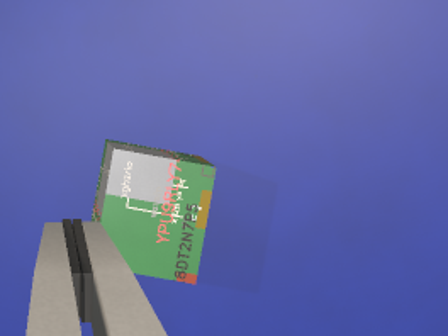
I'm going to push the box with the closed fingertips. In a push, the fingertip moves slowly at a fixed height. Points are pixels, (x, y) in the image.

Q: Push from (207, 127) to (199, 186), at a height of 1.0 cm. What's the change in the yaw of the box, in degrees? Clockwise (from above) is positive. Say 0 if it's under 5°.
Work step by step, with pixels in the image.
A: In the image, it goes mostly down.
The center of mass is at (148, 208).
The push's line passes right of the center of mass.
Pushing down, right of the center of mass, turns it clockwise.
Answer: 22
